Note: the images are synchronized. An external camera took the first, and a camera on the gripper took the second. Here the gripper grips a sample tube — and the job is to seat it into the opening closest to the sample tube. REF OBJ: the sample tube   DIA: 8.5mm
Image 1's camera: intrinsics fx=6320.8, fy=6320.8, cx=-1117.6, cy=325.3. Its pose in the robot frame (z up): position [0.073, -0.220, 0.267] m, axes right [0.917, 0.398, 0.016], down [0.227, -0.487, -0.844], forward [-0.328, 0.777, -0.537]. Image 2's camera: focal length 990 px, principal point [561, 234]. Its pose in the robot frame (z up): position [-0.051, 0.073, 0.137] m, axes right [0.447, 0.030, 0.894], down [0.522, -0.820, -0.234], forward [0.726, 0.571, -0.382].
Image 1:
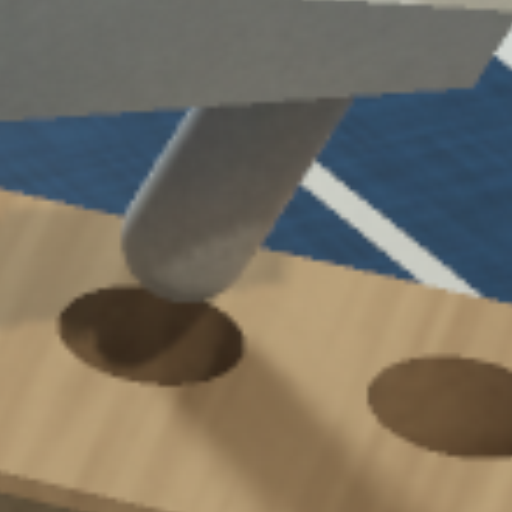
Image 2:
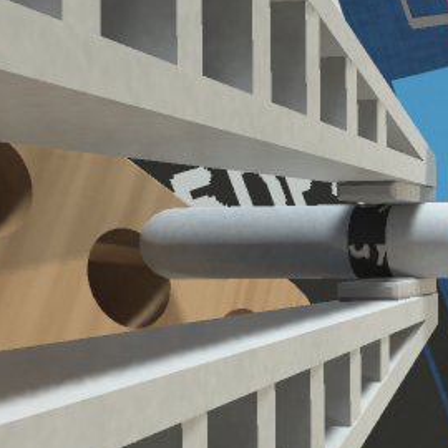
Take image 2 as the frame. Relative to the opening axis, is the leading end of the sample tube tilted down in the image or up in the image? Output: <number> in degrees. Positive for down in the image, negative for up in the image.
-15
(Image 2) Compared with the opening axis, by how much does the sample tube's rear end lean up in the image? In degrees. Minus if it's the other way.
-15
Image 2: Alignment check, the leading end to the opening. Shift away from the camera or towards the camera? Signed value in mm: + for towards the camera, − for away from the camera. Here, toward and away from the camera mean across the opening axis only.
2.3
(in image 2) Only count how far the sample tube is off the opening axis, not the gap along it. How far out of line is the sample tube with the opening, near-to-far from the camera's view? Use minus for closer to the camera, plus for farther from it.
+2.3 mm
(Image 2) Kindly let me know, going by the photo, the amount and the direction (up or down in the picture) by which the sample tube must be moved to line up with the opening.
Down, 3.3 mm
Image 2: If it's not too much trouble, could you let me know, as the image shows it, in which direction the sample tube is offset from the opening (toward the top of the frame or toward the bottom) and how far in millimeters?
Toward the top of the frame, 3.3 mm
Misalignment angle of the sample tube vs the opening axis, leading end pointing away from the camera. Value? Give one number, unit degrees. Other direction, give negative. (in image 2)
-13
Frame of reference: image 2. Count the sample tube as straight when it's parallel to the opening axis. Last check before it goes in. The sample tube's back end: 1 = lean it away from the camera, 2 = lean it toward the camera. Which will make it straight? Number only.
2
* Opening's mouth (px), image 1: [151, 335]
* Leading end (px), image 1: [158, 283]
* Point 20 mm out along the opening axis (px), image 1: [190, 70]
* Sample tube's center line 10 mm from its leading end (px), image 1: [227, 174]
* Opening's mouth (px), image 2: [130, 277]
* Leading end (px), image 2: [145, 244]
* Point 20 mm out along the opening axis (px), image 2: [262, 238]
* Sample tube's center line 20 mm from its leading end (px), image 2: [305, 242]
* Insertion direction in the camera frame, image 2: [-0.89, 0.23, 0.38]
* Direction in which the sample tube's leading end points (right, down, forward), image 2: [-0.99, 0.01, 0.13]
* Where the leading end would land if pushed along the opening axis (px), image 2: [135, 247]
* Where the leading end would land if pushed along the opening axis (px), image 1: [155, 303]
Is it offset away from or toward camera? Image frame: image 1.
Away
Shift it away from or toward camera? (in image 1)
Toward
